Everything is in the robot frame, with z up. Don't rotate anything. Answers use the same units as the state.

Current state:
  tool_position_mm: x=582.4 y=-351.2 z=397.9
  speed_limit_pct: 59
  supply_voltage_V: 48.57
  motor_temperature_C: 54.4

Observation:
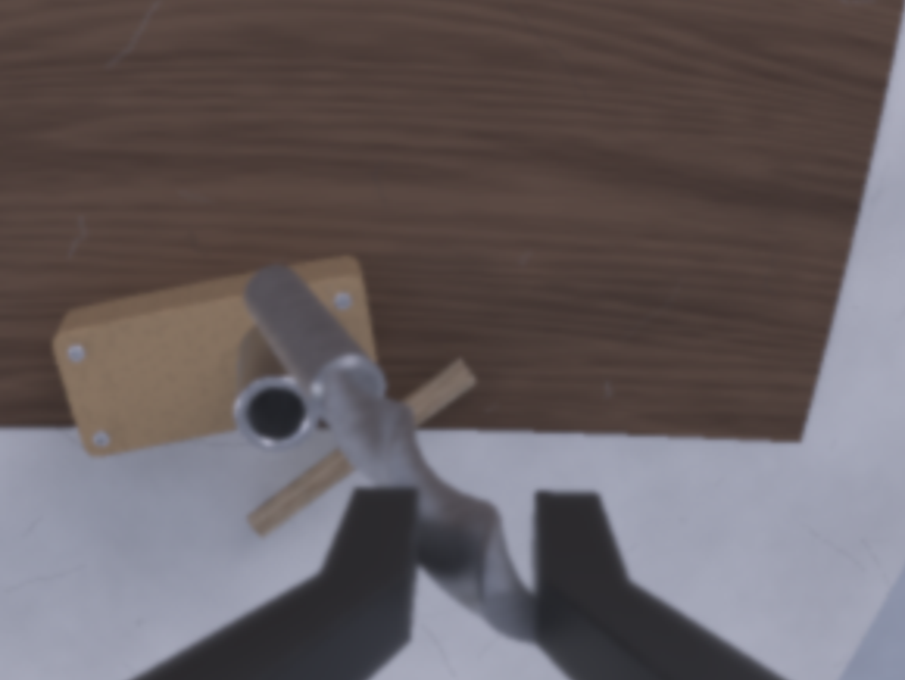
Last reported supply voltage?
48.57 V
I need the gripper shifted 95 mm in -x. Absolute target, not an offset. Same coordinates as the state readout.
x=487.4 y=-351.2 z=397.9
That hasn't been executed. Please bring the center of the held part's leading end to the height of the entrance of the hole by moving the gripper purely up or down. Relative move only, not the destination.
x=0.0 y=0.0 z=-1.3
